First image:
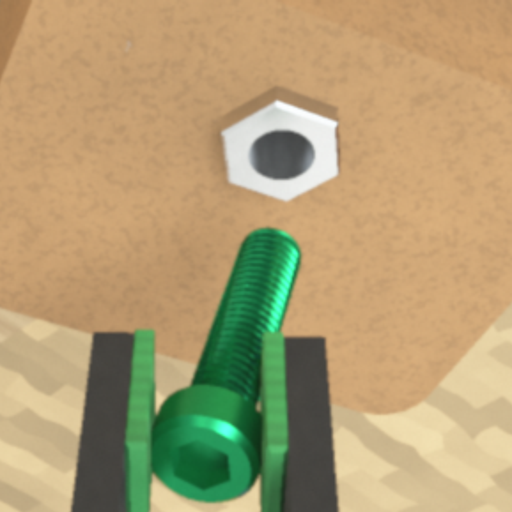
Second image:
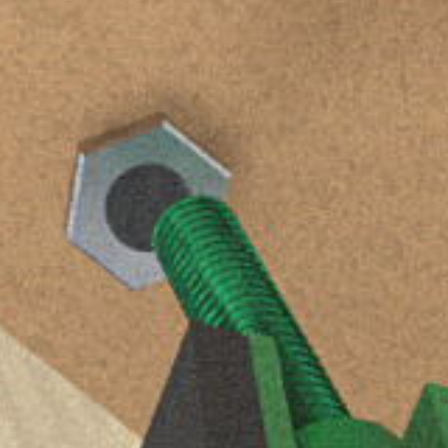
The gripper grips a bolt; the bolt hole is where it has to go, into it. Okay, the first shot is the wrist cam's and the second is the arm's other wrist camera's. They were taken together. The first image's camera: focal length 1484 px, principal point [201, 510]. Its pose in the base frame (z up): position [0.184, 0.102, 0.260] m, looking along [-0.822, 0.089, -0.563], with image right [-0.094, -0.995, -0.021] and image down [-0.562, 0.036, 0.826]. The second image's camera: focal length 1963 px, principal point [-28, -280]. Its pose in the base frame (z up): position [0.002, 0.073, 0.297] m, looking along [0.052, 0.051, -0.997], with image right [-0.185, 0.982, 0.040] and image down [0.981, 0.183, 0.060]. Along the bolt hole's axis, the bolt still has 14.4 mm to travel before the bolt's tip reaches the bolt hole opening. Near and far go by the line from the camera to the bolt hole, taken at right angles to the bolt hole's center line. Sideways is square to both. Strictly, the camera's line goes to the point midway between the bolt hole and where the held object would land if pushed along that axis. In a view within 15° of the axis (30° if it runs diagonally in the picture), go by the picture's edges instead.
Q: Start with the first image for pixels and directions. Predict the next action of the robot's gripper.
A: Swing the bolt's back end 11° right and 12° away from the camera, pivoting on its tip. Shift the bolt 1.4 mm right and 2.7 mm towards the camera. Then guide it straight in.
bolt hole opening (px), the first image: [281, 155]
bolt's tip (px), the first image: [271, 252]
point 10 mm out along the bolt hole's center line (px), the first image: [282, 211]
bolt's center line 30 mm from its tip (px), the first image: [220, 406]
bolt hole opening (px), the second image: [149, 208]
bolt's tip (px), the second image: [194, 232]
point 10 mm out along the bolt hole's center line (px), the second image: [164, 242]
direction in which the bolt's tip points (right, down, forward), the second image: [-0.18, -0.29, 0.94]
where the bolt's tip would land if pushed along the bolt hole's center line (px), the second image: [171, 183]
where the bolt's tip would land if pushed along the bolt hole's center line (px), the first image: [270, 171]
